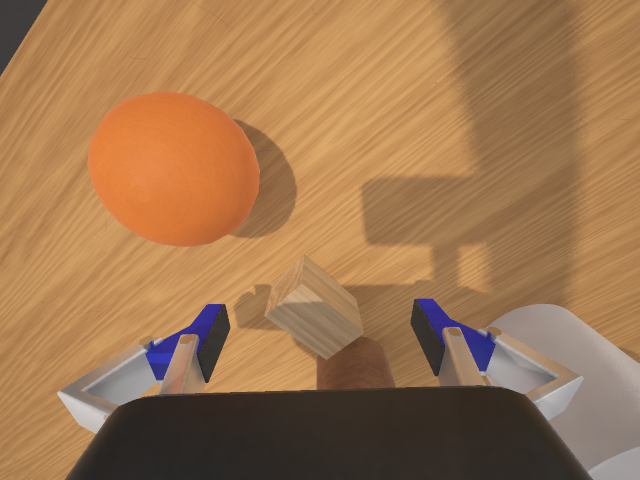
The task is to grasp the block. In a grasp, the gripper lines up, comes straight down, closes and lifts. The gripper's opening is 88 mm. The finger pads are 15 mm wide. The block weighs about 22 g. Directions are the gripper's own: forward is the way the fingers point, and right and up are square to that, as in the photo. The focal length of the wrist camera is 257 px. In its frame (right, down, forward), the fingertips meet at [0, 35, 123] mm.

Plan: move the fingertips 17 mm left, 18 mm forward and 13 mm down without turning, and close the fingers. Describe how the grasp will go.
It's held firmly, and lifts cleanly.

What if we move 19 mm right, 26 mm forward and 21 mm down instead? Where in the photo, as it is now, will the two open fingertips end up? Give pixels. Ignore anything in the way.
[278, 312] and [423, 308]

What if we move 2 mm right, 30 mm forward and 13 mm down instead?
[251, 297] and [396, 294]

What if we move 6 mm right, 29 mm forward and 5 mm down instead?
[254, 288] and [403, 284]
